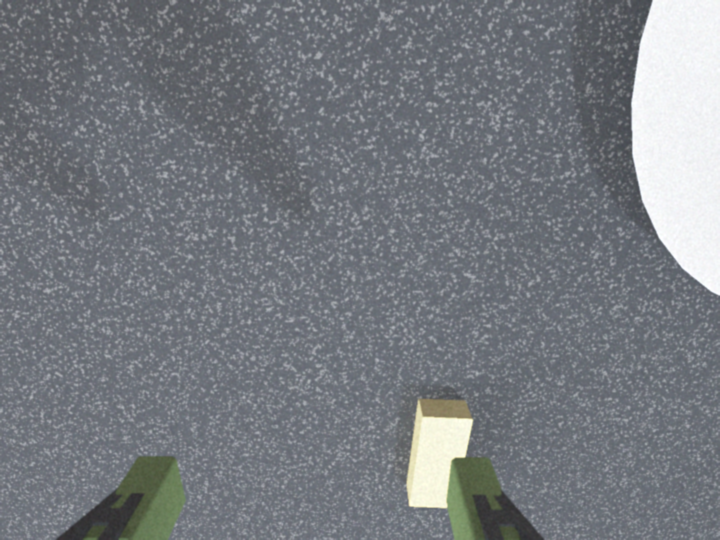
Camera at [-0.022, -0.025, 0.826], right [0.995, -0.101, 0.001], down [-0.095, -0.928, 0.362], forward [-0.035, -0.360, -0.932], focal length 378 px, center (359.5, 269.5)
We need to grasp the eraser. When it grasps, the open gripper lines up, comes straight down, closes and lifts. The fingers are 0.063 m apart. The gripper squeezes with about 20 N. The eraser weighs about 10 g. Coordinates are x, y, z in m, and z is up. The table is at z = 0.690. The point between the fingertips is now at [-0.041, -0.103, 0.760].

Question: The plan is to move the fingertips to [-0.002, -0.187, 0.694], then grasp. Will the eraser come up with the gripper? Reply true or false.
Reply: true

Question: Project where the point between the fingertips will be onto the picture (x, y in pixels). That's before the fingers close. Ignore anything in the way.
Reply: [436, 480]

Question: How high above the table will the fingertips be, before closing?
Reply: 0.004 m

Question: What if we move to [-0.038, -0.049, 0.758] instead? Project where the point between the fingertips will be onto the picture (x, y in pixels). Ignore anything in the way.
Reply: [289, 262]

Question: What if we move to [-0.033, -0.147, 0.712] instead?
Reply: [362, 452]

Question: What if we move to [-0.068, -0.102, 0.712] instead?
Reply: [253, 366]
